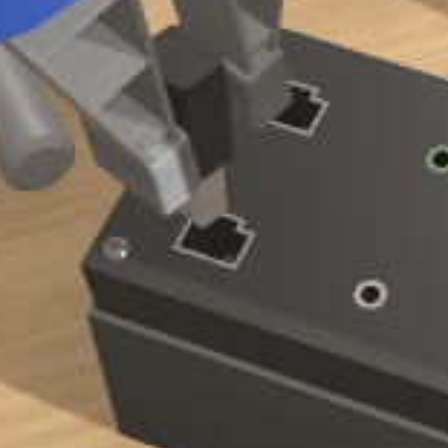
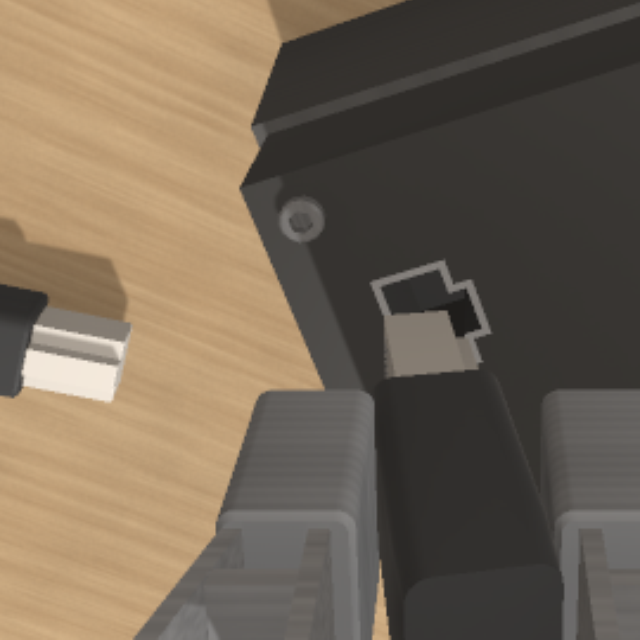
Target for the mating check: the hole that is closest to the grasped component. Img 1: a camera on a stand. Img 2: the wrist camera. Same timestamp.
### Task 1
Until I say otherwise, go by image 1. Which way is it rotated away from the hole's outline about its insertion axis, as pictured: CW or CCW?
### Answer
CW

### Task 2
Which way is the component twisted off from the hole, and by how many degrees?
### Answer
Clockwise, 18°

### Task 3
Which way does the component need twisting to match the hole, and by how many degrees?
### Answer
Counterclockwise, 18°

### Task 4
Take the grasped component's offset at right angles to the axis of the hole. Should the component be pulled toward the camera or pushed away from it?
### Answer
pulled

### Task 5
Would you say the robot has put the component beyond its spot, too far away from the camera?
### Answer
Yes

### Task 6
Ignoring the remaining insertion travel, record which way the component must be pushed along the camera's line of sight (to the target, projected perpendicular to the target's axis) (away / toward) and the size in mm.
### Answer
Toward, 1.5 mm

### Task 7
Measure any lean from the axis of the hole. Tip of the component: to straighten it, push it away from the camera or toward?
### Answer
Away

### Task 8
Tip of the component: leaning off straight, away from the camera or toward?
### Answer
Toward

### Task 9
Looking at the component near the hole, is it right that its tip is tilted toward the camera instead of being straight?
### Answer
Yes

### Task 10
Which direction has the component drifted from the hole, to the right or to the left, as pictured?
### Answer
It has drifted to the left.

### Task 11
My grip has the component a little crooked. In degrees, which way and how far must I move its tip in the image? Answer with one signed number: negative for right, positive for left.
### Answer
-7°

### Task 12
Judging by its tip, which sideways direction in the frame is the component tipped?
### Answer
Left
